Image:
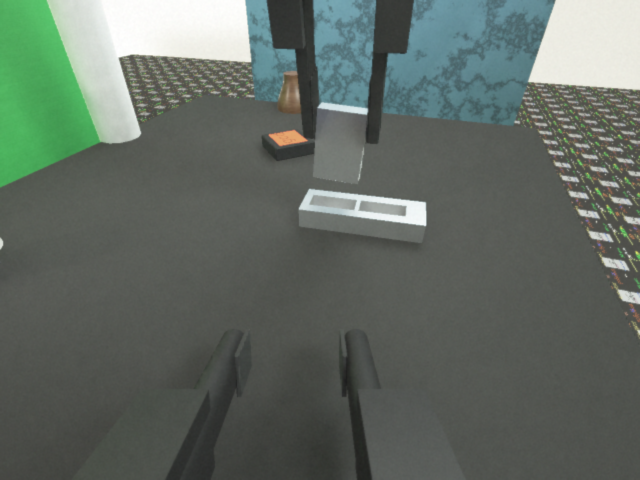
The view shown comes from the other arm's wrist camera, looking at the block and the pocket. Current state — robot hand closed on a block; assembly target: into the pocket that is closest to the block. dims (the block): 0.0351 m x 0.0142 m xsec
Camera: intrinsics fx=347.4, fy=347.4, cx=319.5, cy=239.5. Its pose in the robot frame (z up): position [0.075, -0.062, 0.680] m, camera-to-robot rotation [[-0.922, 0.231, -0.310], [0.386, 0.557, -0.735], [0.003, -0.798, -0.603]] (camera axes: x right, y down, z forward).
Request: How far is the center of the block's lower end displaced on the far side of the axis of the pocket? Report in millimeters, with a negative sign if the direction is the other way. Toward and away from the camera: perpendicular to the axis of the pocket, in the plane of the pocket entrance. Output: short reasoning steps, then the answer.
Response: Lower end at [336, 176], pocket at [333, 202]
Gap along the axis ≈ 23.4 mm
Pushed straight in, it lands at [335, 202]
Its miss has a component of 0.3 px nearer to the camera
Scale that way ≈ 0.63 px/mm
Offset = 0.3 / 0.63 = 0.5 mm
Answer: -0.5
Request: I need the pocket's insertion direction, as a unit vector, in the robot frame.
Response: [0.00, 0.00, -1.00]
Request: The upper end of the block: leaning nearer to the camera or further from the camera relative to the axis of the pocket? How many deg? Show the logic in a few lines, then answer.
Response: If it were straight, the block would be seen about 63° from end-on
It's seen about 64° from end-on
Its upper end leans 64 - 63 = 1° further from the camera, so its lower end points nearer to the camera
Answer: Further, 1°
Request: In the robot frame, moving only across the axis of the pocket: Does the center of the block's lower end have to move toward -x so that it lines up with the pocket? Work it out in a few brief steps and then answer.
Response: Move to the right ≈ -2.1 mm, along [-0.90, 0.43, 0.00]
Move further from the camera ≈ 0.4 mm, along [-0.43, -0.90, 0.00]
x: -2.1 × -0.9 + 0.4 × -0.43 = 1.7 mm
Answer: No
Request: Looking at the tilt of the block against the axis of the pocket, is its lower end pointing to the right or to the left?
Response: Left
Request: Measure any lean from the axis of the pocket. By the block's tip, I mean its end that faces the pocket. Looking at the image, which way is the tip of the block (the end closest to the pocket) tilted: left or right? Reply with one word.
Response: left
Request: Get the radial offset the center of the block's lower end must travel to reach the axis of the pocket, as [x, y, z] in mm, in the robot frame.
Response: [1.7, -1.3, 0.0]
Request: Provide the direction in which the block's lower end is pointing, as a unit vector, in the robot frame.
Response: [0.06, -0.02, -1.00]
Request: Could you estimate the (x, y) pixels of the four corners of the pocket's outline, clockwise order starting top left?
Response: [313, 194], [357, 199], [354, 210], [308, 204]
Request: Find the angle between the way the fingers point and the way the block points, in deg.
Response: 15°
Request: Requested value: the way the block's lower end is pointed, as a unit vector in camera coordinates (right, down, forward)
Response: [-0.07, 0.80, 0.60]
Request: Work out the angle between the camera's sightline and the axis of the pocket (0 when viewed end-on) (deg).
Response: 59°
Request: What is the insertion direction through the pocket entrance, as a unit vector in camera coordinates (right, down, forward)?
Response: [0.00, 0.80, 0.60]
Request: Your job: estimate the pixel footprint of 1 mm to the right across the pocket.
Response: 1.2
